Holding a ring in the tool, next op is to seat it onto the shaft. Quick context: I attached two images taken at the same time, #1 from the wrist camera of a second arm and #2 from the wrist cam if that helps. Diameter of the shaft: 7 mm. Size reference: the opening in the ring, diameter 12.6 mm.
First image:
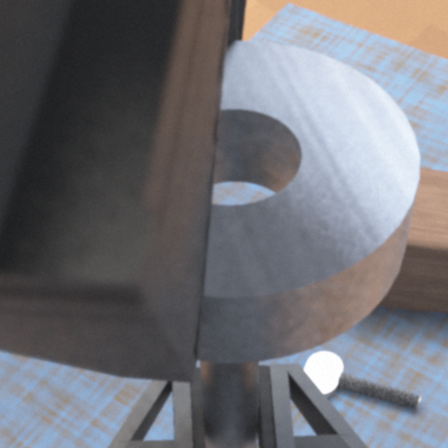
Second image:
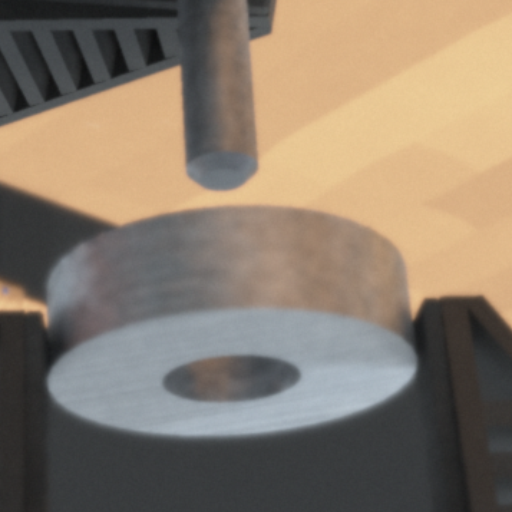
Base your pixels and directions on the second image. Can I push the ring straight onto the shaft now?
Yes. It's lined up and straight, so guide it straight on.
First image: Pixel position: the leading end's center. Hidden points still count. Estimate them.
(233, 227)
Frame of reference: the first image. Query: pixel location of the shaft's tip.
(227, 292)
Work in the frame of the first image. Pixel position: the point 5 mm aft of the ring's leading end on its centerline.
(232, 190)
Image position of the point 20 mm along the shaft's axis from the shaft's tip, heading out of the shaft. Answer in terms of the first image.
(224, 152)
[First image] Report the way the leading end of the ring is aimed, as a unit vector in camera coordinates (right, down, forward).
[0.06, 0.59, 0.81]
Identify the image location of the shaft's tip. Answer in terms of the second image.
(222, 180)
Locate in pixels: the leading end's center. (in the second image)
(225, 284)
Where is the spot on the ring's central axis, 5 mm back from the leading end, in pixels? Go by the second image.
(228, 334)
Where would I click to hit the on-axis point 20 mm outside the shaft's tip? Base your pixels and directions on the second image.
(234, 377)
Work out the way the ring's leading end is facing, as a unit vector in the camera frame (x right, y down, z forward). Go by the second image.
[-0.04, -0.92, 0.39]
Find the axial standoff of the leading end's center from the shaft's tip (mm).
11 mm
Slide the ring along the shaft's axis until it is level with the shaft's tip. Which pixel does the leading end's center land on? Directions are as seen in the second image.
(219, 184)
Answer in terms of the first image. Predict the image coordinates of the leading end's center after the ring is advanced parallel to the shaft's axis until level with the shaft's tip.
(233, 295)
